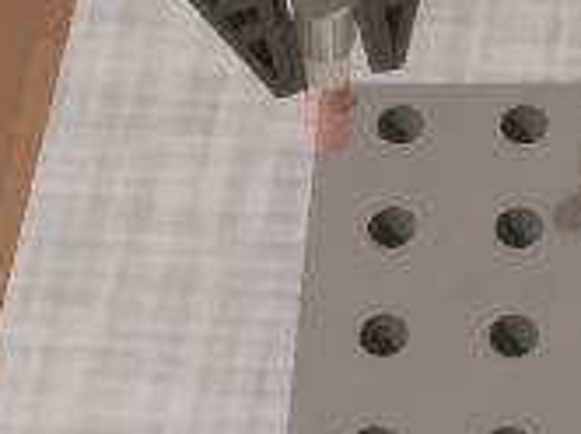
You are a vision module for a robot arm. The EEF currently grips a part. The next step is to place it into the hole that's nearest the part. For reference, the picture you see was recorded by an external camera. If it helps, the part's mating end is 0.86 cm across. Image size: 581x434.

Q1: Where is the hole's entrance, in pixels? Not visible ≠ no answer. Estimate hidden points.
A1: [383, 335]
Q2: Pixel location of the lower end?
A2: [328, 134]
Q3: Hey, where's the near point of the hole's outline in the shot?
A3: [388, 356]
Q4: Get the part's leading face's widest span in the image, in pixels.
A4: 42 px
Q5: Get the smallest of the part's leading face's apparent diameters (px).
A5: 33 px
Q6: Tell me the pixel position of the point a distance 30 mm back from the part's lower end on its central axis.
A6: [323, 23]
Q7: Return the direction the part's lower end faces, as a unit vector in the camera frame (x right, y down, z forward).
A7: [-0.08, 0.46, 0.89]
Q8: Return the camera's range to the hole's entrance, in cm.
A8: 50.9 cm
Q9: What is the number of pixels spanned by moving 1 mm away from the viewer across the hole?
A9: 3.9
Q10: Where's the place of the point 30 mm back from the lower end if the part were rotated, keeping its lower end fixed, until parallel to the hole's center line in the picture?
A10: [304, 27]
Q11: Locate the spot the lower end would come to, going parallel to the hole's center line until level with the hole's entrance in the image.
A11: [377, 349]
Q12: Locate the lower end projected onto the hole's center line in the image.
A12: [336, 118]
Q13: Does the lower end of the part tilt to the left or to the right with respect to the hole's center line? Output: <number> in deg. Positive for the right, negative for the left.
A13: -6
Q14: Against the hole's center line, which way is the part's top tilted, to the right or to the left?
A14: right
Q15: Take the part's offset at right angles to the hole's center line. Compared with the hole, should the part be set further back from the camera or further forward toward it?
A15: Further back
